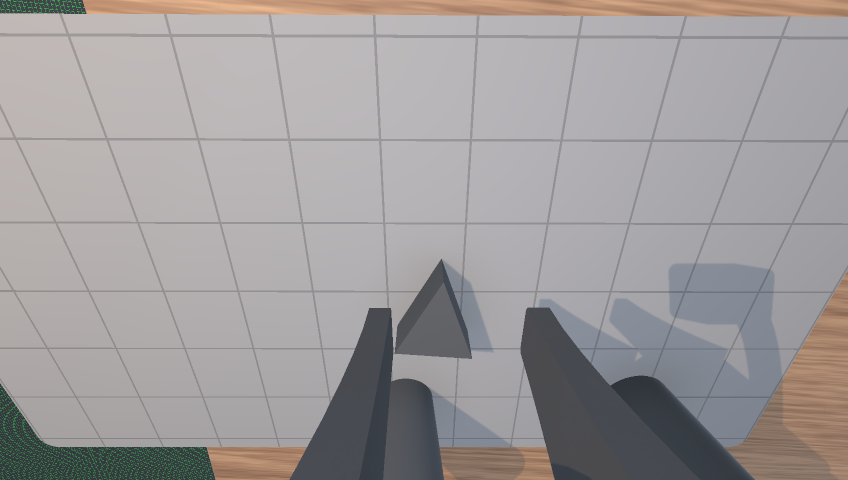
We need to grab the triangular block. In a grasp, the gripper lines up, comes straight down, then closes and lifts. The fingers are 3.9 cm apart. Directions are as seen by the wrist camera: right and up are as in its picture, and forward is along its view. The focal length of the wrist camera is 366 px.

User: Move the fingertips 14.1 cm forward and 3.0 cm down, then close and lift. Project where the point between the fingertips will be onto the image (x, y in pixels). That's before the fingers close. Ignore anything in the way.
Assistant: (438, 323)

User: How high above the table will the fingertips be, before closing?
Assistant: 1.1 cm

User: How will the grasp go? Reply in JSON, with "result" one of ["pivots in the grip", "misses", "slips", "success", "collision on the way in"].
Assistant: {"result": "collision on the way in"}
